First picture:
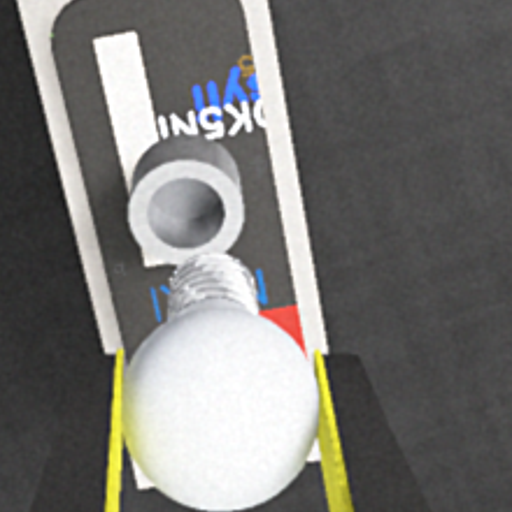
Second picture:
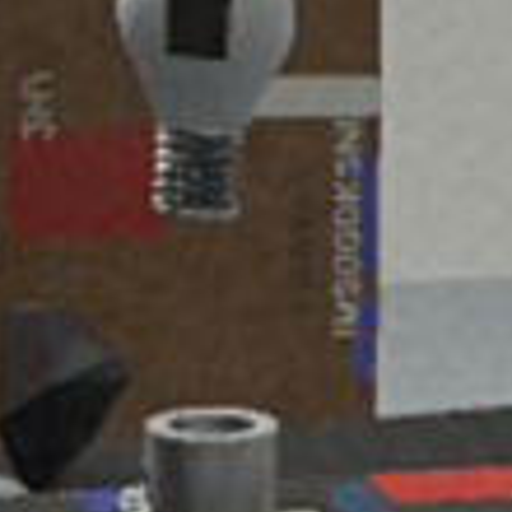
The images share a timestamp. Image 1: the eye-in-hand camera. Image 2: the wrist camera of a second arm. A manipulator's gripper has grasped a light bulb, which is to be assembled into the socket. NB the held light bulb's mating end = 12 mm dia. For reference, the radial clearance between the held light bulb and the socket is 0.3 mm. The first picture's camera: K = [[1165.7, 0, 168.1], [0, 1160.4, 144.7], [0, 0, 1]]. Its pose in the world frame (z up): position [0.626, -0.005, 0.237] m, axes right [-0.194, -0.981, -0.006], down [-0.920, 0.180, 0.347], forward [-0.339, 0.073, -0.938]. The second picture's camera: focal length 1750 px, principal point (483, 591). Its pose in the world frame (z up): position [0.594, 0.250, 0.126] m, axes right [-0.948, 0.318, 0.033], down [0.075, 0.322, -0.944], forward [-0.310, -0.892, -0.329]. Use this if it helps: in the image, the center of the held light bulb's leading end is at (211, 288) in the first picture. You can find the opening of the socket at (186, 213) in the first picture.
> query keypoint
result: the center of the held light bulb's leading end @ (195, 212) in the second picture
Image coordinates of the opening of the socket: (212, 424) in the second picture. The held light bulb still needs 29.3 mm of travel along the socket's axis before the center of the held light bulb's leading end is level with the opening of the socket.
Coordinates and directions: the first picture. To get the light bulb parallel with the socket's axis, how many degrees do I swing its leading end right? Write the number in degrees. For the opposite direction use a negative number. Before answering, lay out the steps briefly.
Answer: Leading end at (211, 288)
30 mm back along its center line: (220, 428)
If it were straight, that would be at (219, 411)
The difference has a component of 0.6 px right
At about 8.89 px/mm, that's 0.6 / 8.89 = 0.1 mm
Its rear end leans asin(0.1 / 30) = 0° that way
Answer: 0
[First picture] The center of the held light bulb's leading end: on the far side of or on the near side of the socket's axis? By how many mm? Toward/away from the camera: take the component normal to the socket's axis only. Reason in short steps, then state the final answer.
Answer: The first picture: leading end at (211, 288), socket at (186, 213)
The second picture: leading end at (195, 212), socket at (212, 424)
Let g be the gap along the axis, d the offset away from the first picture's camera, and s the offset to the right in the first picture
s ≈ 3.3 mm
In the first picture it looks 10.2 mm out along the axis: 0.4 g + 0.92 d - 0.02 s = 10.2
In the second picture it looks 29.2 mm out along the axis: 0.97 g + 0.01 d + 0.24 s = 29.2
Solving: g = 29.3 mm, d = -1.6 mm
Answer: 1.6 mm to the near side
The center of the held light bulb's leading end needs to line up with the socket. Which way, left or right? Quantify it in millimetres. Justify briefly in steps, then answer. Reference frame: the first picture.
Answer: Leading end at (211, 288), socket at (186, 213)
Gap along the axis ≈ 29.3 mm
Pushed straight in, it lands at (206, 203)
Its miss has a component of 20.8 px right
Scale that way ≈ 6.25 px/mm
Offset = 20.8 / 6.25 = 3.3 mm
Answer: 3.3 mm left
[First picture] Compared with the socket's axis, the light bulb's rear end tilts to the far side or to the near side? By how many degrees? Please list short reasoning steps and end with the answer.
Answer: If it were straight, the light bulb would be seen about 27° from end-on
It's seen about 32° from end-on
Its rear end leans 32 - 27 = 5° to the far side, so its leading end points to the near side
Answer: 5° to the far side
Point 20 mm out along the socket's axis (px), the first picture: (187, 269)
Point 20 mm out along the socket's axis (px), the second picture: (209, 283)
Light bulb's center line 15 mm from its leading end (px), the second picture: (202, 100)
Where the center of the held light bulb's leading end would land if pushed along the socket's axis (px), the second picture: (199, 418)
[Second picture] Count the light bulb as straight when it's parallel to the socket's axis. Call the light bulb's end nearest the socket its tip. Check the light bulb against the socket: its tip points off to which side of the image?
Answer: Left
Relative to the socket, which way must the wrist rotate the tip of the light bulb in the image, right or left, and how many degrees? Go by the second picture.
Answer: Right, 5 degrees
